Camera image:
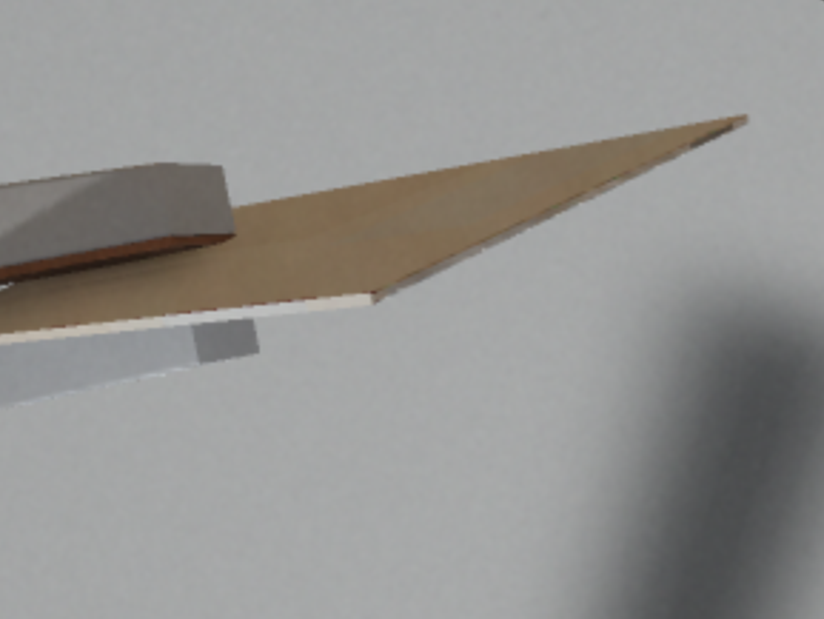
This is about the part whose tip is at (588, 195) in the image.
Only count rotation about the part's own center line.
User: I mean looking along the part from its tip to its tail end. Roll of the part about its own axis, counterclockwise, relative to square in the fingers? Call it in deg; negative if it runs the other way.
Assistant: 12.2
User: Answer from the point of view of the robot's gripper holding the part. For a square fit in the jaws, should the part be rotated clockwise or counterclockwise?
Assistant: Counterclockwise
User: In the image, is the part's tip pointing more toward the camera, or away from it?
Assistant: Toward
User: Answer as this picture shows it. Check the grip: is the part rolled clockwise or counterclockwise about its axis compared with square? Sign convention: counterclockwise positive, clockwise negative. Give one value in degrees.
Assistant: 12.2
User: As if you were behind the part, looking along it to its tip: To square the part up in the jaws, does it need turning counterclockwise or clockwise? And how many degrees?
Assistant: 12.2° counterclockwise
